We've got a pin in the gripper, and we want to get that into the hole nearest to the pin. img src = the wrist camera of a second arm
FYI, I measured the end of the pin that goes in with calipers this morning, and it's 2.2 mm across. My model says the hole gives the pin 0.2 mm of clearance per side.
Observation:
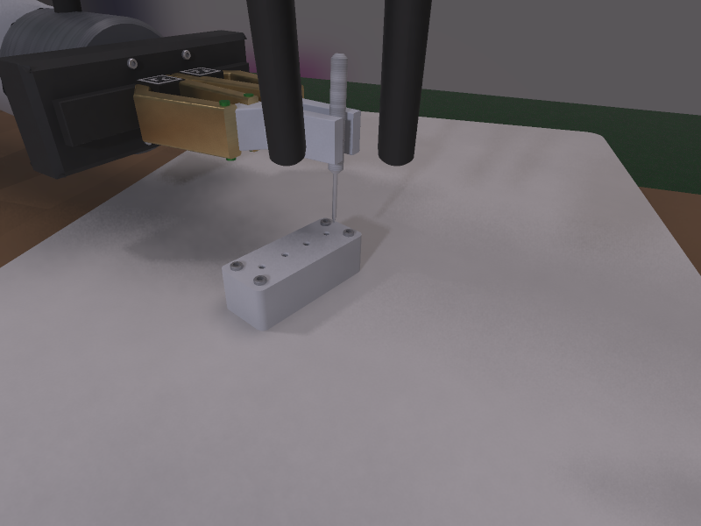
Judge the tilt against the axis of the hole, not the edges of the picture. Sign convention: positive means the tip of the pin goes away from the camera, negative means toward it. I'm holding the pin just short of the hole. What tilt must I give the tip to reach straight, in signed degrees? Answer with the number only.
6.7
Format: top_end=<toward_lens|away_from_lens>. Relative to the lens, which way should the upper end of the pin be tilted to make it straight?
top_end=toward_lens
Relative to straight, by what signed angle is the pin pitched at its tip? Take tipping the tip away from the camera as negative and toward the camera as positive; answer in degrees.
+6.7°
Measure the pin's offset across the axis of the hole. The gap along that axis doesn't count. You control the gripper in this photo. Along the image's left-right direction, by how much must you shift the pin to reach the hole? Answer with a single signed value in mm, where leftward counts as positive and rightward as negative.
+3.6 mm
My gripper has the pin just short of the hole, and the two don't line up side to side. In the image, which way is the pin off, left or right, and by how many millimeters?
Right, 3.6 mm
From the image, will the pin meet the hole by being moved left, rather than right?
Yes
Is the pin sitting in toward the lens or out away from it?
in
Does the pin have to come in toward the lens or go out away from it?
out
